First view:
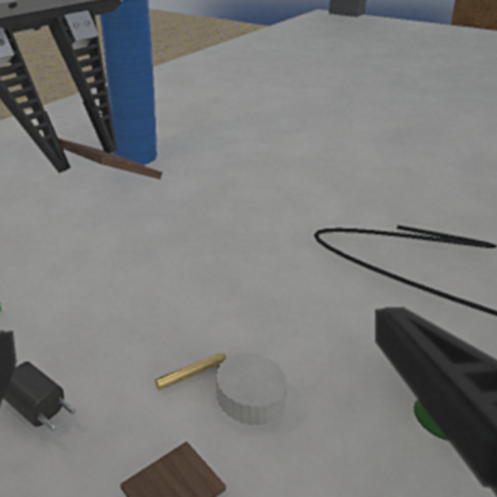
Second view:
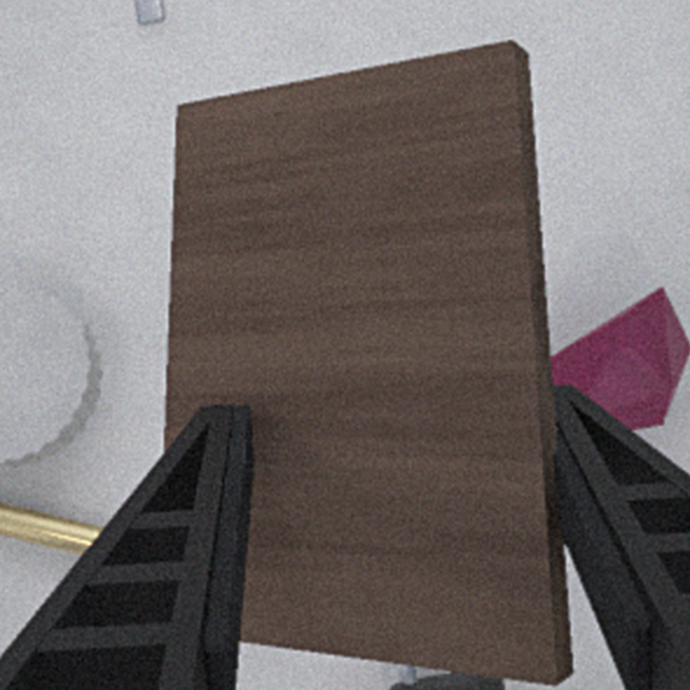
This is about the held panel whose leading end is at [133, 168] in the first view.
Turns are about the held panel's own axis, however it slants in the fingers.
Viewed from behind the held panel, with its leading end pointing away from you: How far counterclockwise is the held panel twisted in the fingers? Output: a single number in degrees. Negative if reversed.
30
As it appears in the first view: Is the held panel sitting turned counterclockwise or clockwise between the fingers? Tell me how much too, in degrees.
clockwise, 30°
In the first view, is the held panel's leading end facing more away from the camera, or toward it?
toward
